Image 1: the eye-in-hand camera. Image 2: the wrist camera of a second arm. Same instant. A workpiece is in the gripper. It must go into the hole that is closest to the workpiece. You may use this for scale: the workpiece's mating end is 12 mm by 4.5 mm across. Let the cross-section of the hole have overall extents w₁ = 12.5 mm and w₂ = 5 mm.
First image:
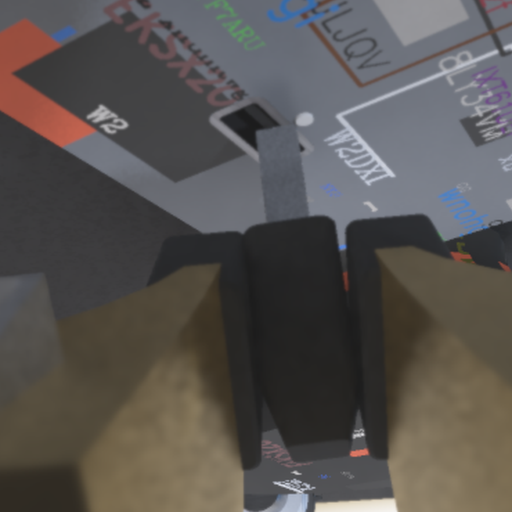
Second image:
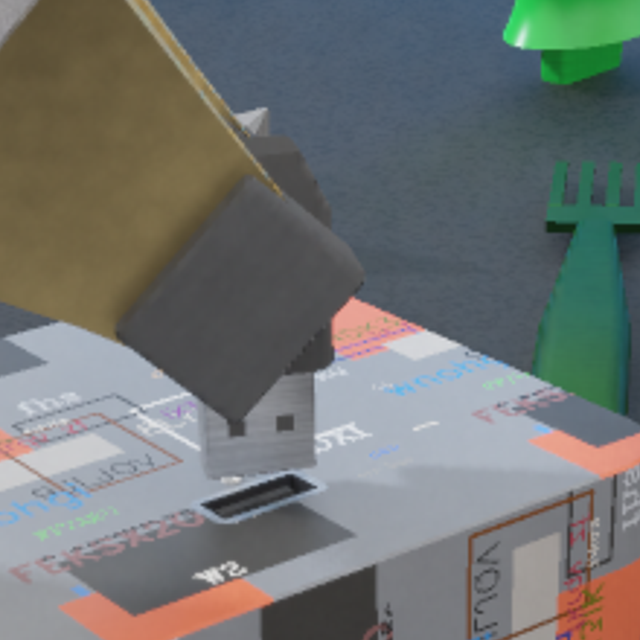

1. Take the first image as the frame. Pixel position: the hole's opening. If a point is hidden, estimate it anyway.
(263, 134)
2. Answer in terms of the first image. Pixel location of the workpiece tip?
(280, 154)
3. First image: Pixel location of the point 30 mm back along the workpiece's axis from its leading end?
(313, 406)
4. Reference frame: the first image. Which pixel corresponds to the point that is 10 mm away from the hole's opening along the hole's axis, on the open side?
(273, 210)
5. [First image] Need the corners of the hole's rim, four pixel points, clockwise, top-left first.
(217, 118), (255, 101), (306, 149), (271, 163)
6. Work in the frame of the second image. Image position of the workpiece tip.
(258, 466)
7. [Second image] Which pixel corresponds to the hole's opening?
(259, 496)
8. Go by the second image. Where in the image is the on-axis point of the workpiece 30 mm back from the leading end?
(248, 193)
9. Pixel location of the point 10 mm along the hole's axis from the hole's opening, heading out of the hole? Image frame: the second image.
(255, 410)
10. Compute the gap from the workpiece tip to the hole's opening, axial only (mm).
2.7 mm
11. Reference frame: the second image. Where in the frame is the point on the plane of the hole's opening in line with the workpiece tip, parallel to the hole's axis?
(259, 489)
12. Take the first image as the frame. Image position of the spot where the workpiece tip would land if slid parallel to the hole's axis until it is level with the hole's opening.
(278, 134)
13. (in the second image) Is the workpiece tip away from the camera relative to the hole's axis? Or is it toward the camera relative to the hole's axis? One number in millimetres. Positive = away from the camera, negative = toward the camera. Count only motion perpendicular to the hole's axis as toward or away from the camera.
1.7
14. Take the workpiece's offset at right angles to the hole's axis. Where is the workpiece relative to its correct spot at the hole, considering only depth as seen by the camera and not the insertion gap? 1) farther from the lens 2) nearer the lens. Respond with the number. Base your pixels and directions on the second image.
1
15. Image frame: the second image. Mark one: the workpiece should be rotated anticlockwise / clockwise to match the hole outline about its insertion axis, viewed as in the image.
anticlockwise
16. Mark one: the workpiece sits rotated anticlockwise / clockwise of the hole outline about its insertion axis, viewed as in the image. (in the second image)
clockwise
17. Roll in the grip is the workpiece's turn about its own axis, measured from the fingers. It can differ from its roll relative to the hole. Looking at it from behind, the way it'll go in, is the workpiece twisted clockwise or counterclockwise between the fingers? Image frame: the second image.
counterclockwise
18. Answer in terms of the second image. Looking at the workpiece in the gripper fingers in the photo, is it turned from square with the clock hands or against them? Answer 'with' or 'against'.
against
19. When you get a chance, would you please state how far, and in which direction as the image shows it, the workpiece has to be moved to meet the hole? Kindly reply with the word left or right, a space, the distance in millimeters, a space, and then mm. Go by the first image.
left 1.7 mm
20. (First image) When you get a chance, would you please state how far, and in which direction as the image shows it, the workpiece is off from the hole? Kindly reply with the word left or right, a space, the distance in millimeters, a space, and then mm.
right 1.7 mm
